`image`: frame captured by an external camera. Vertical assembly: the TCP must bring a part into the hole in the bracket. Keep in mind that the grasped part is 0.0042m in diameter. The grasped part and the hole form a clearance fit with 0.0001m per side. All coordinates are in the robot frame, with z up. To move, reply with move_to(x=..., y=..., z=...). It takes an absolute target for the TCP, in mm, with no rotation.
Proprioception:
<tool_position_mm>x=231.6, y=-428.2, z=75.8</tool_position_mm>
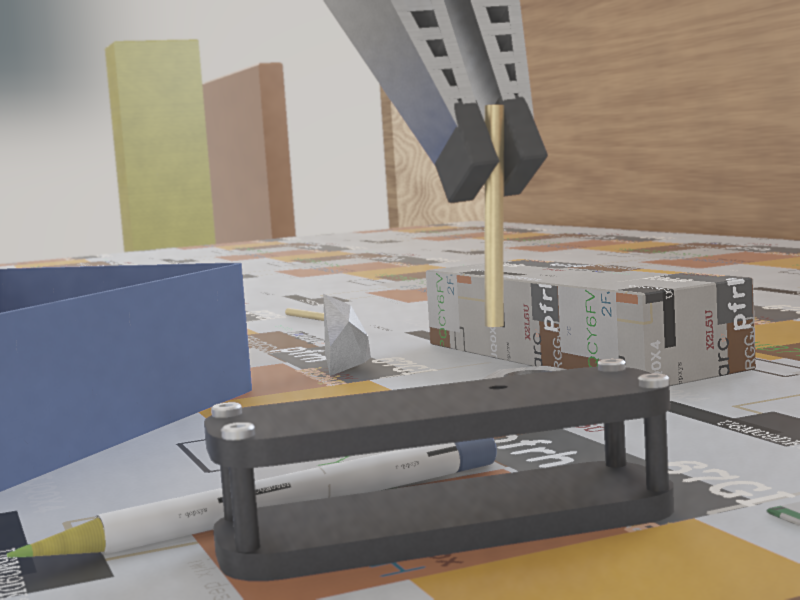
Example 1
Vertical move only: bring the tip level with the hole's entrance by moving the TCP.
move_to(x=231.6, y=-428.2, z=60.8)
